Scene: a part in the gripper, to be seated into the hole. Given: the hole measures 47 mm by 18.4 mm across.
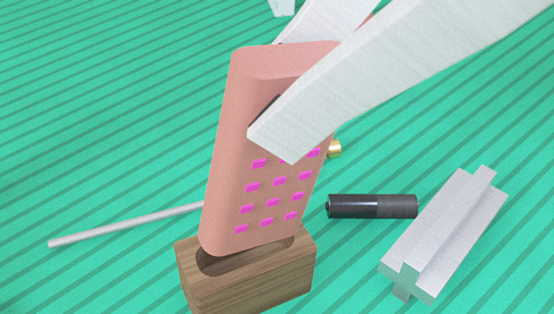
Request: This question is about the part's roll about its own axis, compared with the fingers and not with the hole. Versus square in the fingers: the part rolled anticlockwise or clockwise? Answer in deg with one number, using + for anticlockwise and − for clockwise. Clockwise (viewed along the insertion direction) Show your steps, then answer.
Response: Across its bottom, its midline runs from (202, 244) to (291, 220)
Square in the fingers, that would run from (199, 224) to (297, 239)
So it's rolled about 29° anticlockwise
Answer: 29
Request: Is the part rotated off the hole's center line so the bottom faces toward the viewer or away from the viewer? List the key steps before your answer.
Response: Bottom at (249, 232)
50 mm back along its center line: (273, 147)
If it were straight, that would be at (248, 153)
The difference has a component of 6.7 px away from the viewer
At about 1.93 px/mm, that's 6.7 / 1.93 = 3.5 mm
Its top leans asin(3.5 / 50) = 4° that way, so its bottom points toward the viewer
Answer: toward
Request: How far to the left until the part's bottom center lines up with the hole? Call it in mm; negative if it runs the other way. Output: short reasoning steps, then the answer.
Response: Bottom at (249, 232), hole at (245, 246)
Gap along the axis ≈ 14.5 mm
Pushed straight in, it lands at (249, 250)
Its miss has a component of 3.7 px to the right
Scale that way ≈ 2.18 px/mm
Offset = 3.7 / 2.18 = 1.7 mm
Answer: 1.7
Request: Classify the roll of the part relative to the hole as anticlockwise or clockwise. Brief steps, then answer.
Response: Across its bottom, its midline runs from (202, 244) to (291, 220)
Matched to the hole, that would run from (202, 243) to (292, 221)
So it's rolled about 2° anticlockwise
Answer: anticlockwise
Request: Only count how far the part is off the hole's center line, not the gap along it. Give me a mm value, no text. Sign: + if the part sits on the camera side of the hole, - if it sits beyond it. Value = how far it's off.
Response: 2.1
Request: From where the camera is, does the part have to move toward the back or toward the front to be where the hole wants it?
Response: back
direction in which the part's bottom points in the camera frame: [-0.22, 0.73, 0.65]
